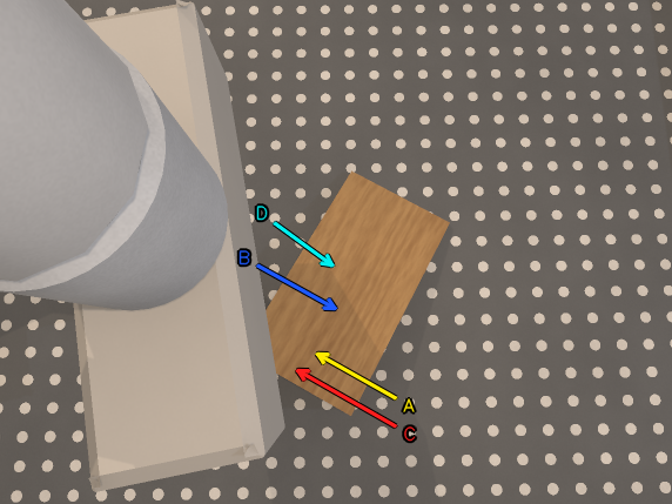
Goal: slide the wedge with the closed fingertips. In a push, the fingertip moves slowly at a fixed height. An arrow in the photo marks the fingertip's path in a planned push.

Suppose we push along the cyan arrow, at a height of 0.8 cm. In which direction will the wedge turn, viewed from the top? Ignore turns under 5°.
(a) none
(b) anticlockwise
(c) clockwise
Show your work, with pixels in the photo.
The push goes from (275, 223) to (332, 265).
In the photo, it goes mostly right.
The center of mass is at (337, 309).
The push's line passes above the center of mass.
Pushing right, above the center of mass, turns it clockwise.
Answer: c
